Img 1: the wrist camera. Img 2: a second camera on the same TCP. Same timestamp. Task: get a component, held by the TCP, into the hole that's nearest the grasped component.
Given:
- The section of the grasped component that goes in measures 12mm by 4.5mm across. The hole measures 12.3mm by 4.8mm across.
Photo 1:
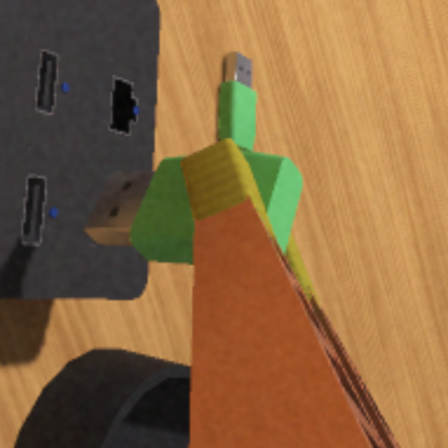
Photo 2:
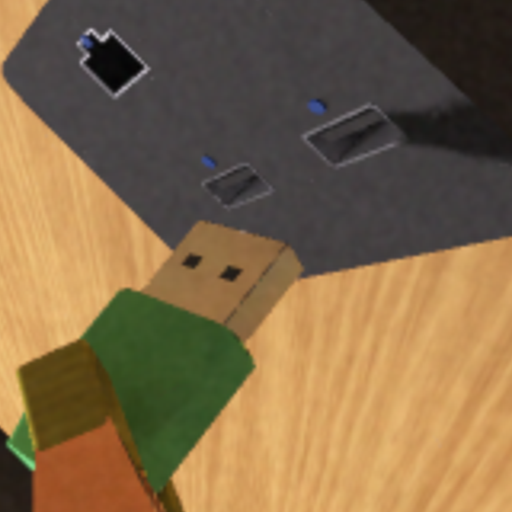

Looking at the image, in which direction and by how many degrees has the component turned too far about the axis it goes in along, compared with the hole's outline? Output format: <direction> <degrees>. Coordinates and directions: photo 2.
clockwise 31
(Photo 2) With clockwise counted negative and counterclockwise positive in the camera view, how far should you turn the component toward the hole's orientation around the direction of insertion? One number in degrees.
+31°
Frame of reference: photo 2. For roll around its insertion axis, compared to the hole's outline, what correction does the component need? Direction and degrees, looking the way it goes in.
Counterclockwise 31°
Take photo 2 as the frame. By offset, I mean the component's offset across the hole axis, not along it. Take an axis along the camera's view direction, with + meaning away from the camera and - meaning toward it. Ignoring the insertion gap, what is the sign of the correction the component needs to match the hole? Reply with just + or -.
-
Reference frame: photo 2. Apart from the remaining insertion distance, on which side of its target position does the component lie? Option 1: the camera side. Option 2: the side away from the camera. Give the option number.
2
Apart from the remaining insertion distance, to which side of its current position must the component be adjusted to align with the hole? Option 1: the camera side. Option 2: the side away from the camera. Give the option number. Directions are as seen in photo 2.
1
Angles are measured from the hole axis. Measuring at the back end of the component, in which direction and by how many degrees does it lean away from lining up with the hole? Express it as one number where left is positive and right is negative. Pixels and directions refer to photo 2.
-4°
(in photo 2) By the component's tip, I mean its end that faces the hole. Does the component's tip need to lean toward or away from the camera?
It needs to lean away from the camera.
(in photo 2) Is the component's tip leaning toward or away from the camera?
It's leaning toward the camera.
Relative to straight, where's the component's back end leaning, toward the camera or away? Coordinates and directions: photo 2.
It's leaning away from the camera.
